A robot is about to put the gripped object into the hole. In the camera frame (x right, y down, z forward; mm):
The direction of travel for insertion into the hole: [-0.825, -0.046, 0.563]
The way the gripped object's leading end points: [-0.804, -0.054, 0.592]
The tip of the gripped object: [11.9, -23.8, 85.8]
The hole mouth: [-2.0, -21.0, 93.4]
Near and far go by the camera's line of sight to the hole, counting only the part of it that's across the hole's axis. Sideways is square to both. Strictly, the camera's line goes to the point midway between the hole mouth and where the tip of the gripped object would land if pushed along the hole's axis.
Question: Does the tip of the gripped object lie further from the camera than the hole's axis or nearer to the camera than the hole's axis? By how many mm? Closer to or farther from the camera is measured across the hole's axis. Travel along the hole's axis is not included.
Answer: Further, 2 mm
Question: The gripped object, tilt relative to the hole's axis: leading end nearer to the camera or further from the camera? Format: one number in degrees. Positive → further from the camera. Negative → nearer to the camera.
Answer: 2.1
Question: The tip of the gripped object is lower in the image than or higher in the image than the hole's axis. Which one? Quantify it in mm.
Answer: Higher, 3 mm
